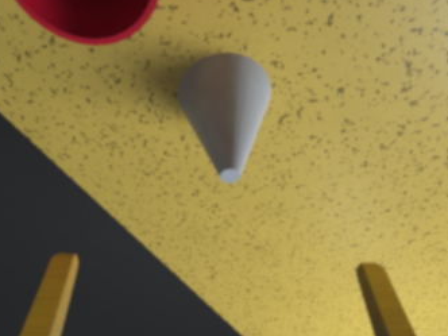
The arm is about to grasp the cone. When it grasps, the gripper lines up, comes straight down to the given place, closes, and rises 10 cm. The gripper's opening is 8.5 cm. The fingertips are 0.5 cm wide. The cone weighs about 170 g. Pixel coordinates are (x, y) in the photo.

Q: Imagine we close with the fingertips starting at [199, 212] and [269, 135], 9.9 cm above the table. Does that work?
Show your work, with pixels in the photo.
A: Way in: clear.
Between the pads: nothing. They close 0.4 cm short of it.
Answer: No
